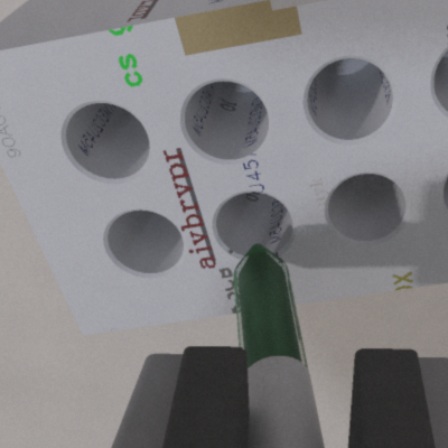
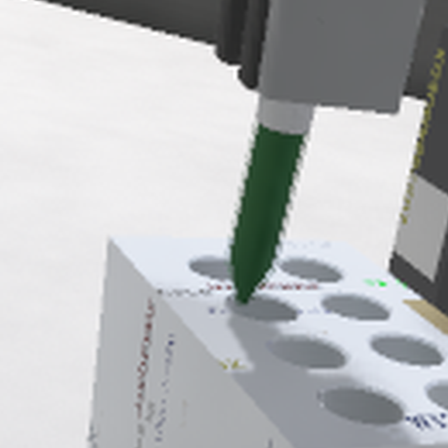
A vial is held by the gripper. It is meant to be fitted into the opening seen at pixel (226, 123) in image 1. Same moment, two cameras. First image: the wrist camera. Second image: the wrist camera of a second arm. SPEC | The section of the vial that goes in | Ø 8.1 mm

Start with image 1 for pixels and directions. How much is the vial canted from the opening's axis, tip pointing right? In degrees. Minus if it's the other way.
-7
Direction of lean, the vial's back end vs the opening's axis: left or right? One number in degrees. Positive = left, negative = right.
-7
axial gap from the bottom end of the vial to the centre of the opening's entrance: 0 mm
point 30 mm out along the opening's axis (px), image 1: (197, 243)
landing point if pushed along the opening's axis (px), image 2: (240, 306)
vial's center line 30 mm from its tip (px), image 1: (276, 384)
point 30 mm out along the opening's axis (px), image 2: (395, 121)
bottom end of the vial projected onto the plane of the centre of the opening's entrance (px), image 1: (257, 248)
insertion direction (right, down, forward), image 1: [0.00, -0.56, 0.83]
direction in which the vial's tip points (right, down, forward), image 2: [-0.20, 0.78, 0.59]
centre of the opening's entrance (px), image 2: (356, 306)
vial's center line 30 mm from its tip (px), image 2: (283, 119)
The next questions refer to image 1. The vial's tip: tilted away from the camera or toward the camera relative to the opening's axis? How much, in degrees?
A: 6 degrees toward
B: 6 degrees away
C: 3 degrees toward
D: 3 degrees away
D
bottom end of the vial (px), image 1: (257, 249)
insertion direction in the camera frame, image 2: [-0.15, 0.86, 0.49]
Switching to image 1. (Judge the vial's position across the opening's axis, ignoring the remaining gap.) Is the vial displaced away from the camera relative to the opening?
Yes
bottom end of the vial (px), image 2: (241, 304)
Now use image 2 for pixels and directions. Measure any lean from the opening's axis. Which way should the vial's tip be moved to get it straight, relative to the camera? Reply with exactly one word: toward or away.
toward
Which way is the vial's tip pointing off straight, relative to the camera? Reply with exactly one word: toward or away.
away
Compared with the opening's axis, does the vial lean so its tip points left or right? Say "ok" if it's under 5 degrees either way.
ok
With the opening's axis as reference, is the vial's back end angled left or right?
right
